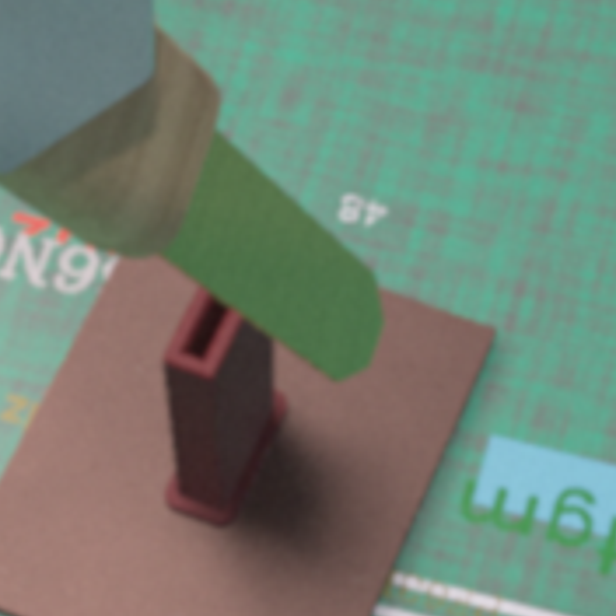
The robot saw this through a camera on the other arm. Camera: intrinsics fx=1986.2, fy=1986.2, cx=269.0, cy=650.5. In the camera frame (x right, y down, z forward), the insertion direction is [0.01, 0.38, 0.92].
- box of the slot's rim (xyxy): [184, 257, 250, 357]
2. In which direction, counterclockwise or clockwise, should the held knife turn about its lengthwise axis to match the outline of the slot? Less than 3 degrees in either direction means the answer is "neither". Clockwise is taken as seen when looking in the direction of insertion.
neither
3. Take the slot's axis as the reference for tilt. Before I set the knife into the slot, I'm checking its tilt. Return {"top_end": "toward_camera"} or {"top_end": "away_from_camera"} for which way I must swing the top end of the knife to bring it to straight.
{"top_end": "away_from_camera"}
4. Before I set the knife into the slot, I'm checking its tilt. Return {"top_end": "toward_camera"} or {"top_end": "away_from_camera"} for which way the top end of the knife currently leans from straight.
{"top_end": "toward_camera"}
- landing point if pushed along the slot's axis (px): (371, 393)
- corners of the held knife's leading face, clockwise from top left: (381, 322), (384, 323), (369, 367), (366, 366)
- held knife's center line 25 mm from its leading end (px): (303, 286)
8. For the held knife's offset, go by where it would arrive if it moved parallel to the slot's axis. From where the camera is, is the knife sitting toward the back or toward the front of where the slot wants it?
front
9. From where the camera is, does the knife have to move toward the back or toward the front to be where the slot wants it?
back
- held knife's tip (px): (375, 344)
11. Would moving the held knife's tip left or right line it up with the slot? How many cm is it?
2.1 cm left
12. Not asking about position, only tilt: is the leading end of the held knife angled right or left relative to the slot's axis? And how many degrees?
22 degrees right
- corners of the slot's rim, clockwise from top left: (231, 257), (250, 264), (203, 357), (184, 350)
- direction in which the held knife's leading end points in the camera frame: [0.38, 0.13, 0.92]
